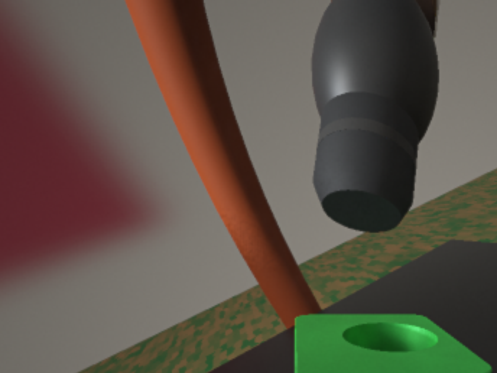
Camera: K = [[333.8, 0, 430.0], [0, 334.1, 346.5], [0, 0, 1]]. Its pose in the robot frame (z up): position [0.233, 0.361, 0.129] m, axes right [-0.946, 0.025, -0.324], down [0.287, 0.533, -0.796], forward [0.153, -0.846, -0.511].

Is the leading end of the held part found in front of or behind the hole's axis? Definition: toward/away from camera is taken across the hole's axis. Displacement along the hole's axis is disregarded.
behind
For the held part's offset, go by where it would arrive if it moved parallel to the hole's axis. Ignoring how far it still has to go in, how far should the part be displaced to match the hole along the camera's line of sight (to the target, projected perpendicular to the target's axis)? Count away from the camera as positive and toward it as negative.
-5 mm
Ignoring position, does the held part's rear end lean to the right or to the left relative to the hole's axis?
right
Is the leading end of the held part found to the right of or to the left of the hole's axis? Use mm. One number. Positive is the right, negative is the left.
-9
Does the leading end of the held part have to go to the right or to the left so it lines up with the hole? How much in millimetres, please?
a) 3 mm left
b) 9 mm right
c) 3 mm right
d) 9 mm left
b
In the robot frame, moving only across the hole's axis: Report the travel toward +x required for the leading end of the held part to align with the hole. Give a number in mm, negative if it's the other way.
-9
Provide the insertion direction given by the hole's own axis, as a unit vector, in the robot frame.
[0.40, 0.22, -0.89]
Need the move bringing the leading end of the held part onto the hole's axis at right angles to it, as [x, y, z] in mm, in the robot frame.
[-9.3, 3.7, -3.3]
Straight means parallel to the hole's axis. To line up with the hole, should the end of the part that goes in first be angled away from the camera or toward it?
away
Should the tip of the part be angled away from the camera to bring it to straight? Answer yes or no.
yes
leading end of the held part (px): (362, 213)
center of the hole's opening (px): (391, 335)
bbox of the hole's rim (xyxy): [342, 322, 437, 352]
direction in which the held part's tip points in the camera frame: [-0.07, 0.99, -0.14]
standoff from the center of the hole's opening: 33 mm
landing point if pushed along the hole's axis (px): (359, 329)
